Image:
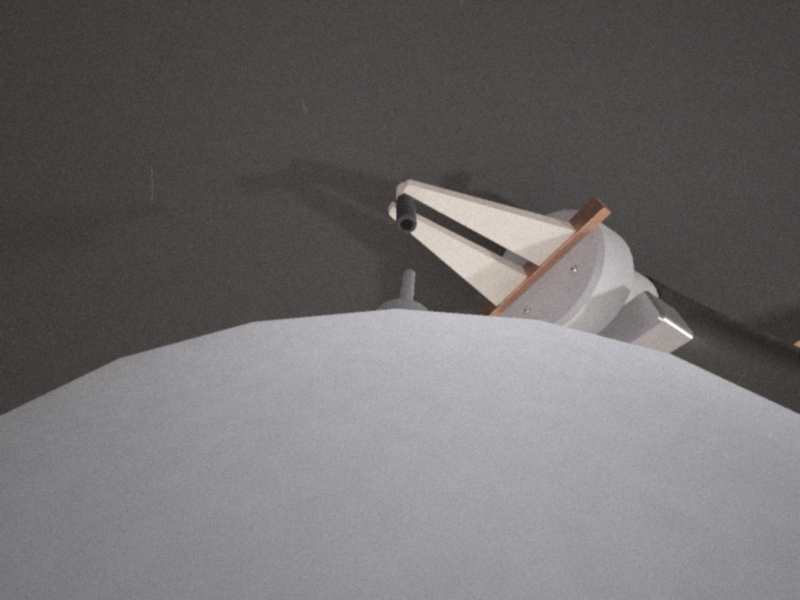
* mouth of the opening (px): [406, 224]
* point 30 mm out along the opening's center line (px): [408, 266]
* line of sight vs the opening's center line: 30 degrees
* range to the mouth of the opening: 17.4 cm
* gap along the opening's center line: 29.9 mm
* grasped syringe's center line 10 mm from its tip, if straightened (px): [410, 290]
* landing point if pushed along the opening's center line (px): [407, 231]
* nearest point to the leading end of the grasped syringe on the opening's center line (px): [408, 265]
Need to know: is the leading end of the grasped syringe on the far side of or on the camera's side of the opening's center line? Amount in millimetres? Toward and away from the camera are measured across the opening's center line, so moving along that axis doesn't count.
3.6 mm to the far side
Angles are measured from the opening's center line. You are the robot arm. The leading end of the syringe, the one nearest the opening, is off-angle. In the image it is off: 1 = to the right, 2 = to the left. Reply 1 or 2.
1
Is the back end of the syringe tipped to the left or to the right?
left
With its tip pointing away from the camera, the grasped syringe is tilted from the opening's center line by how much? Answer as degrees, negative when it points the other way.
-4
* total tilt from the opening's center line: 8 degrees
